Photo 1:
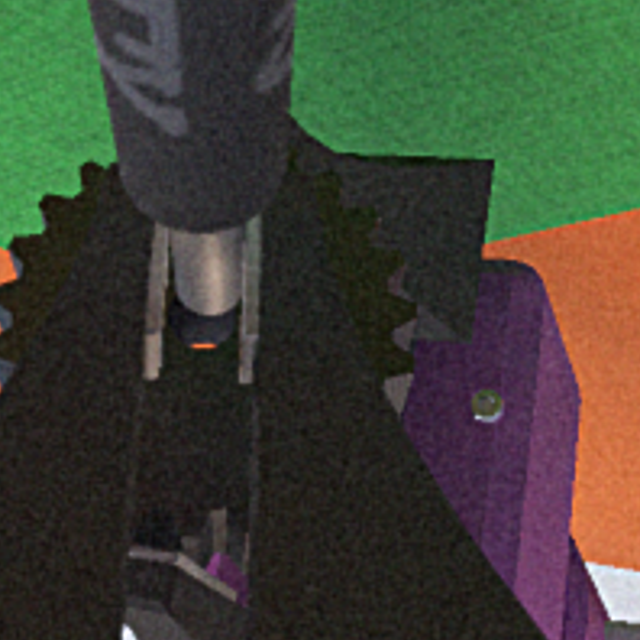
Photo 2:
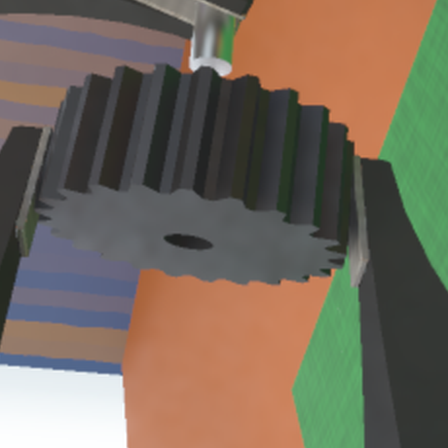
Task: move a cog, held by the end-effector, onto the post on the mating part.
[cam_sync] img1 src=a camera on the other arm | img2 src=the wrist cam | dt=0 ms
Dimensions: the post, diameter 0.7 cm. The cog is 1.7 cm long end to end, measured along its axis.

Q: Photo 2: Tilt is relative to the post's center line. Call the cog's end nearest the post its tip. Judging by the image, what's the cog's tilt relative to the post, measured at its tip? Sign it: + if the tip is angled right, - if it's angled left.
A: 4°
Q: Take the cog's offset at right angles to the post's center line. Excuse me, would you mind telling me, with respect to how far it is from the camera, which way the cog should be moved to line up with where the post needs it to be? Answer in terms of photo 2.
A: Nearer the camera
